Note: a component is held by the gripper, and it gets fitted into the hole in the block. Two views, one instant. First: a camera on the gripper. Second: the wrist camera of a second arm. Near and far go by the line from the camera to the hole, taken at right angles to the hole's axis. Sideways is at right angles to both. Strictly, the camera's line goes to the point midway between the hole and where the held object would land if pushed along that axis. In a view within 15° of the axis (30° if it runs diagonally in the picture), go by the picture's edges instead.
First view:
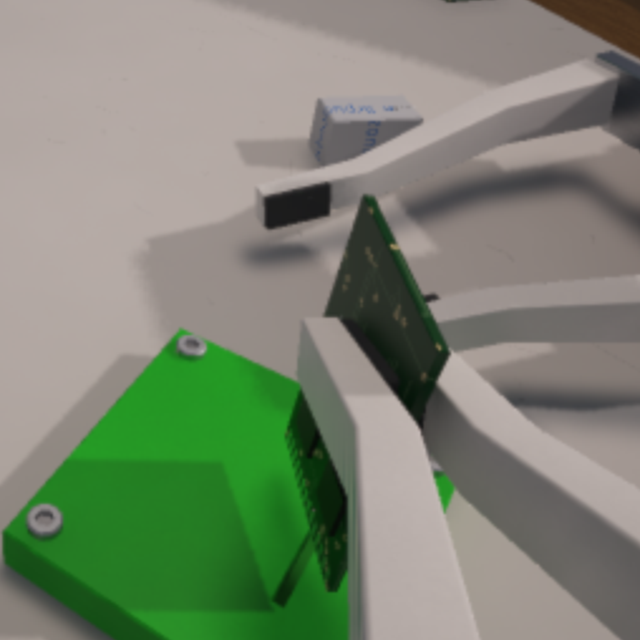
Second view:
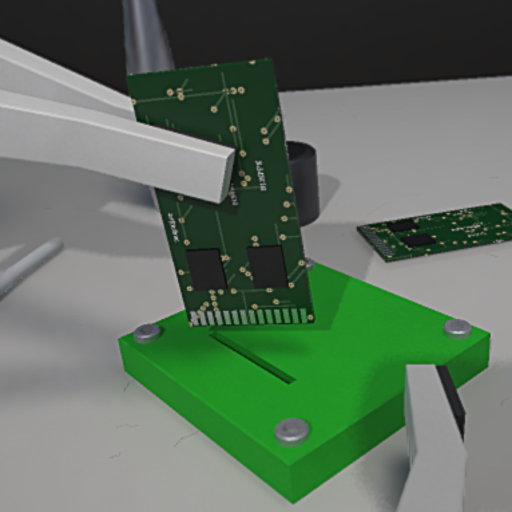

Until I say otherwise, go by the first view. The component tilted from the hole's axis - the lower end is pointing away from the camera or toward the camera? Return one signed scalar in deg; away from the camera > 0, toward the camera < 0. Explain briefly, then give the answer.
If it were straight, the component would be seen about 39° from end-on
It's seen about 36° from end-on
Its top leans 39 - 36 = 3° toward the camera, so its lower end points away from the camera
So: 3
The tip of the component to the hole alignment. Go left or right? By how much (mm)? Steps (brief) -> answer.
Lower end at (308, 508), hole at (312, 537)
Gap along the axis ≈ 7.5 mm
Pushed straight in, it lands at (301, 534)
Its miss has a component of 12.2 px left
Scale that way ≈ 6.15 px/mm
Offset = 12.2 / 6.15 = 2.0 mm
So: 2.0 mm right
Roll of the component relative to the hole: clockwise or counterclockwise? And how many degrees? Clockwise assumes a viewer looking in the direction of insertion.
37° counterclockwise
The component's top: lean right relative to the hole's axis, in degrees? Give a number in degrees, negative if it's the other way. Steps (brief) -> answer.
Lower end at (308, 508)
50 mm back along its center line: (387, 304)
If it were straight, that would be at (369, 285)
The difference has a component of 22.5 px right
At about 7.88 px/mm, that's 22.5 / 7.88 = 2.9 mm
Its top leans asin(2.9 / 50) = 3° that way, so its lower end points left
So: 3
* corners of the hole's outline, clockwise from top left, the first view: (337, 476), (350, 482), (284, 608), (270, 600)
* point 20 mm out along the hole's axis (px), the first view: (334, 464)
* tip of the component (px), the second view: (251, 323)
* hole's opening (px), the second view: (249, 356)
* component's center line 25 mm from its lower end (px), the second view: (230, 222)
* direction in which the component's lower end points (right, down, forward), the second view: [0.14, 0.89, 0.44]
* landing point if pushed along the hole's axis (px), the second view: (254, 351)
